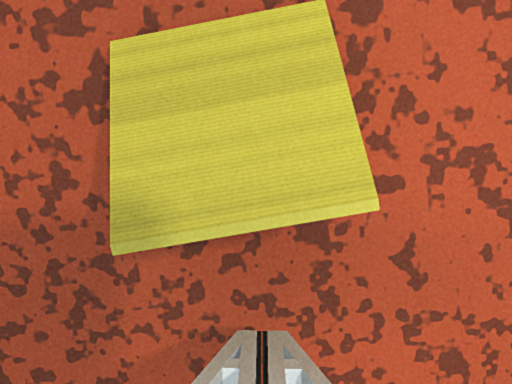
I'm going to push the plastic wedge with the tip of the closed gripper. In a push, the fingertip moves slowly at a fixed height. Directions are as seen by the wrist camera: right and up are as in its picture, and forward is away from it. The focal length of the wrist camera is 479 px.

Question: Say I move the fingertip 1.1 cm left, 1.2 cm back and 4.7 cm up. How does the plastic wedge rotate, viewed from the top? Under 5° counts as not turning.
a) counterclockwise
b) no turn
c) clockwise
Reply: c

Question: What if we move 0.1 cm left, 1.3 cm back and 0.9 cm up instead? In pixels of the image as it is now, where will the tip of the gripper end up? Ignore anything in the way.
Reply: (257, 325)
